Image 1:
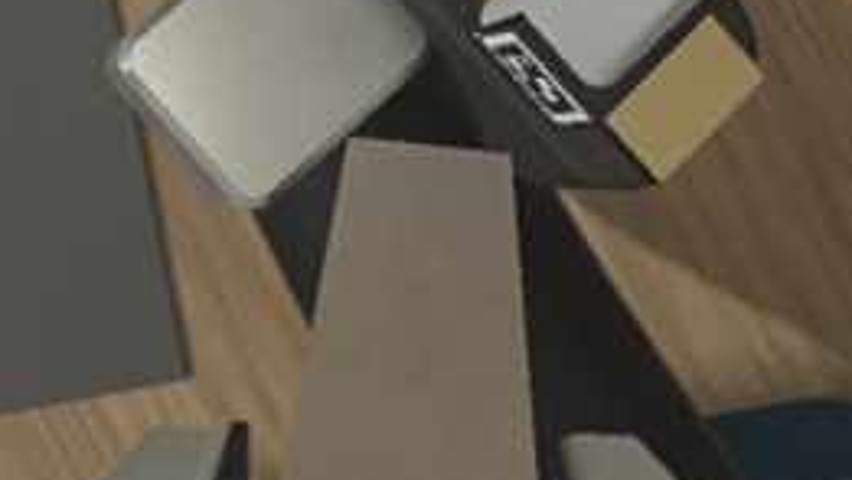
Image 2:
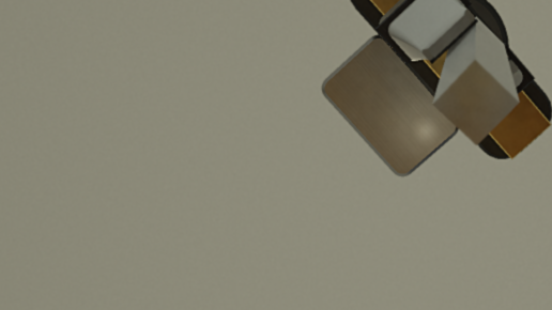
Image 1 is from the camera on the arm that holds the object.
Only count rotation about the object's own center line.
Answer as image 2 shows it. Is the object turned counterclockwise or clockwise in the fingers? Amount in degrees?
Counterclockwise, 5 deg

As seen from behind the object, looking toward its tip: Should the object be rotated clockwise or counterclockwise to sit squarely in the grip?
Counterclockwise

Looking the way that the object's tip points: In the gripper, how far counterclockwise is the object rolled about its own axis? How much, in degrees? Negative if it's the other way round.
-5
